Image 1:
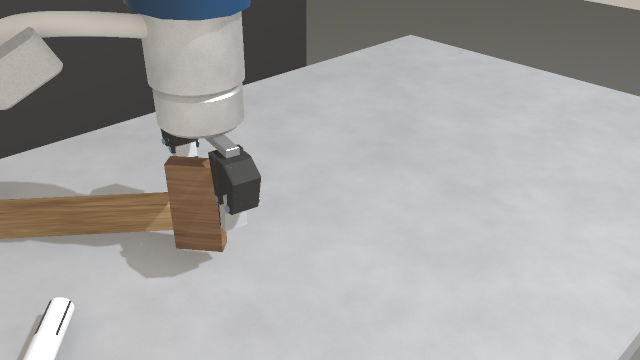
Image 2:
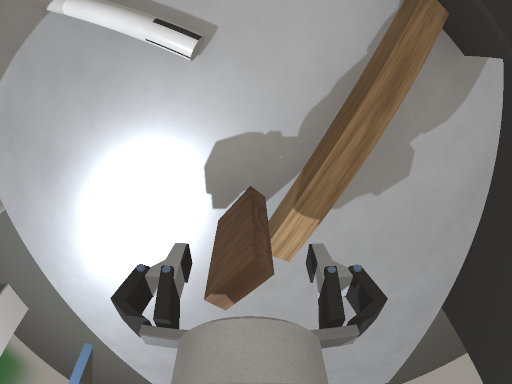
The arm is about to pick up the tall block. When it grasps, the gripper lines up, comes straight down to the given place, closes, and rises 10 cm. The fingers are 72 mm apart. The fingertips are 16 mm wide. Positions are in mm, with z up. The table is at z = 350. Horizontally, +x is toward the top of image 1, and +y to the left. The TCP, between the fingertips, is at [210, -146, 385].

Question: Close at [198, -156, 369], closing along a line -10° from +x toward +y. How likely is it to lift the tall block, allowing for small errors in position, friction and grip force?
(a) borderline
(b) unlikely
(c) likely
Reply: c
